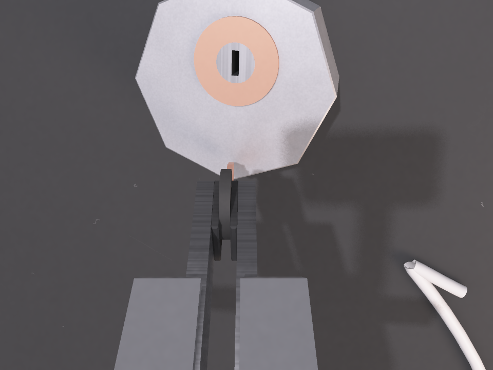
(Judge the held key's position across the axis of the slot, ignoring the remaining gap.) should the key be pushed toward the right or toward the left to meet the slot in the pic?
toward the right

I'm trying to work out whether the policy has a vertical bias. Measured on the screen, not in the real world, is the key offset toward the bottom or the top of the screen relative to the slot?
Bottom

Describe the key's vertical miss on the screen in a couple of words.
Too far down

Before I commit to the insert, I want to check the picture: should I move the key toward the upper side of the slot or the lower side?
Move it toward the upper side in the picture.

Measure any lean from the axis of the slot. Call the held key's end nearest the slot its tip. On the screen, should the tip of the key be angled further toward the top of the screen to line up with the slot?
Yes

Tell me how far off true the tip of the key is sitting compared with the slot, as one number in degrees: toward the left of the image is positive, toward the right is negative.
13°

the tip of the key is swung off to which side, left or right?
left
